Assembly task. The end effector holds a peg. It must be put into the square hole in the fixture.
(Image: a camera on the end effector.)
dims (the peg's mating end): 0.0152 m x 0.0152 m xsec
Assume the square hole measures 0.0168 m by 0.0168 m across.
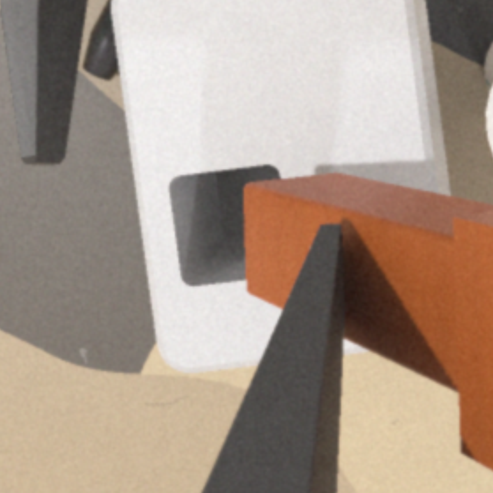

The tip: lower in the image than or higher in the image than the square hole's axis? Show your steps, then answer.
Tip at (295, 231), square hole at (230, 225)
Gap along the axis ≈ 10.6 mm
Pushed straight in, it lands at (305, 214)
Its miss has a component of 11.3 px up in the image
Scale that way ≈ 6.7 px/mm
Offset = 11.3 / 6.7 = 1.7 mm
So: Higher
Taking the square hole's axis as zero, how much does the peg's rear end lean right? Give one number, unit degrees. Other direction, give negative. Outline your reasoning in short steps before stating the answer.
Tip at (295, 231)
30 mm back along its center line: (409, 269)
If it were straight, that would be at (255, 296)
The difference has a component of 149.3 px right
At about 8.83 px/mm, that's 149.3 / 8.83 = 16.9 mm
Its rear end leans asin(16.9 / 30) = 34° that way, so its tip points left
So: 34
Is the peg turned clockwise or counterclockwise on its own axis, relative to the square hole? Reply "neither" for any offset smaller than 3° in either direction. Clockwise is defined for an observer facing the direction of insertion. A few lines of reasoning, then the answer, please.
Across its tip, its midline runs from (293, 176) to (296, 286)
Matched to the square hole, that would run from (287, 177) to (302, 285)
So it's rolled about 6° clockwise
So: Clockwise
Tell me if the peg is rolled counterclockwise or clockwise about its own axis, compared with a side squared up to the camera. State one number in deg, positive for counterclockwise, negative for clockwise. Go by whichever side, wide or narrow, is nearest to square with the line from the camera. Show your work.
Across its tip, its midline runs from (293, 176) to (296, 286)
Square to the camera, that would run from (312, 179) to (276, 285)
So it's rolled about 23° counterclockwise
So: 23
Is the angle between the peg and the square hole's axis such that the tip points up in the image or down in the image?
Down
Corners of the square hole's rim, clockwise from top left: (167, 177), (278, 162), (293, 274), (182, 288)
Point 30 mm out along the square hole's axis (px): (178, 283)
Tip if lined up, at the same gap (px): (214, 243)
